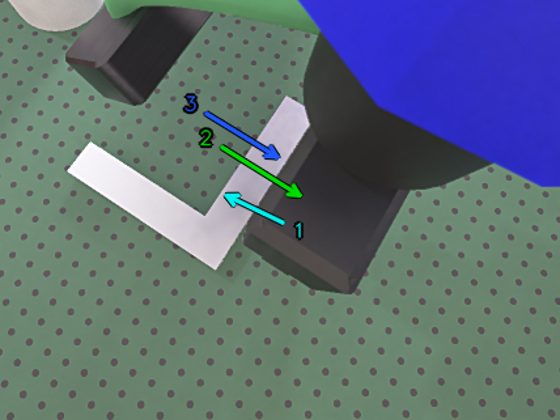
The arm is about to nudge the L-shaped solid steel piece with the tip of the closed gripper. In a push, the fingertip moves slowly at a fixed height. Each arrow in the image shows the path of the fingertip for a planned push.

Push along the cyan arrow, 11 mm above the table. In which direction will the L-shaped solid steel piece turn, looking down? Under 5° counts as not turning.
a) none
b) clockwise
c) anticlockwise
a
